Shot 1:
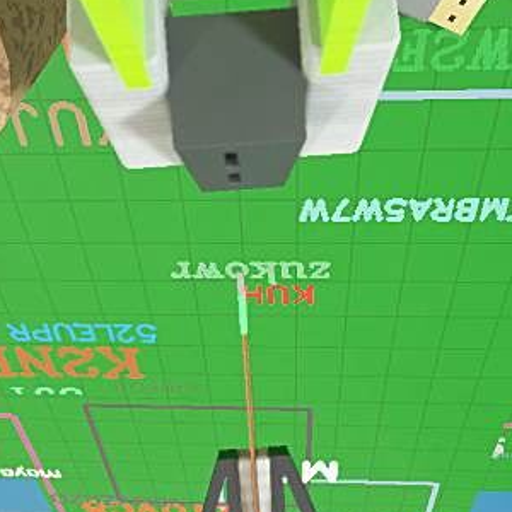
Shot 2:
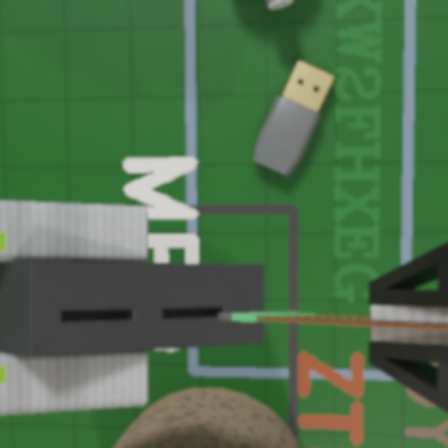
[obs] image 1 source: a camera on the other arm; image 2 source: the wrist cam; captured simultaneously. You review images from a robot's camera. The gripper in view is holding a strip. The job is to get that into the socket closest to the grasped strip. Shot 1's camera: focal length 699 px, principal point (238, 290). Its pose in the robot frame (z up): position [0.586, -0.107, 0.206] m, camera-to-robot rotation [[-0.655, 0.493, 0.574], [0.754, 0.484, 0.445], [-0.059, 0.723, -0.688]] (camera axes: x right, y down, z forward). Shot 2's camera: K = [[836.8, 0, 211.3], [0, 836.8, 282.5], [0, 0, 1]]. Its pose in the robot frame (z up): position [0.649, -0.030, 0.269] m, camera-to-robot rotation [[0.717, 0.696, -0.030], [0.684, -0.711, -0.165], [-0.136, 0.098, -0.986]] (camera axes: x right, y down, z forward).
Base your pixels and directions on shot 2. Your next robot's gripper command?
It's lined up and straight, so slide it straight in.
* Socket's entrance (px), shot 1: (233, 179)
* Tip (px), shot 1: (240, 271)
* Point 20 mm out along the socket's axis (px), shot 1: (242, 295)
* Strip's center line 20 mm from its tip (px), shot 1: (248, 386)
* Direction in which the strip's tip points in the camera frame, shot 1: [-0.07, -1.00, -0.04]
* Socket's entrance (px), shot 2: (194, 313)
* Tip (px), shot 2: (248, 315)
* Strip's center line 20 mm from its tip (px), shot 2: (329, 319)
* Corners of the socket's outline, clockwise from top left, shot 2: (163, 309), (224, 307), (224, 316), (163, 318)
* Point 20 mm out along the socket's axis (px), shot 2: (263, 316)
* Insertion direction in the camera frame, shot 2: [-0.62, 0.00, 0.79]
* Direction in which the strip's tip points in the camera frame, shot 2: [-0.62, 0.00, 0.79]
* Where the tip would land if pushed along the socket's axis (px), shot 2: (194, 313)
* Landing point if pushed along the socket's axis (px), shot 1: (233, 179)
